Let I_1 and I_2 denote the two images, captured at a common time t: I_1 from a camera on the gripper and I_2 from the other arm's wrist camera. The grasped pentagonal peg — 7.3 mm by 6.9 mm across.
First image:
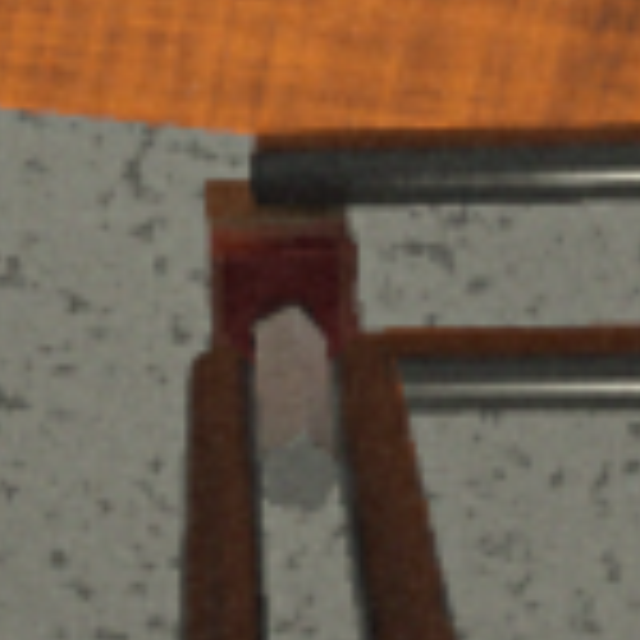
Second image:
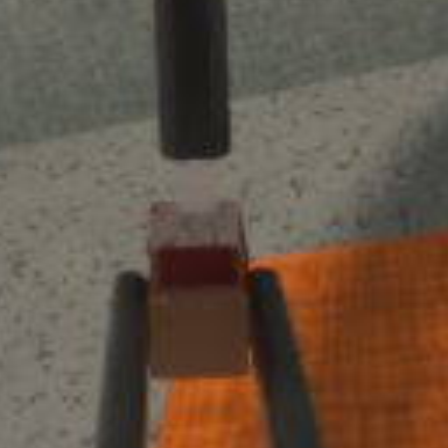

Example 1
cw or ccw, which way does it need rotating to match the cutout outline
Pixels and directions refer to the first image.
cw
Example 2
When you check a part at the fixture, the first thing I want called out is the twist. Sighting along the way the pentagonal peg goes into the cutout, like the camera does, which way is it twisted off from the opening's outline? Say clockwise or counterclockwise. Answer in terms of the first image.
counterclockwise
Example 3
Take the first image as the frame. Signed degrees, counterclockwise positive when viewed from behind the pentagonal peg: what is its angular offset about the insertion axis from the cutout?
+25.5
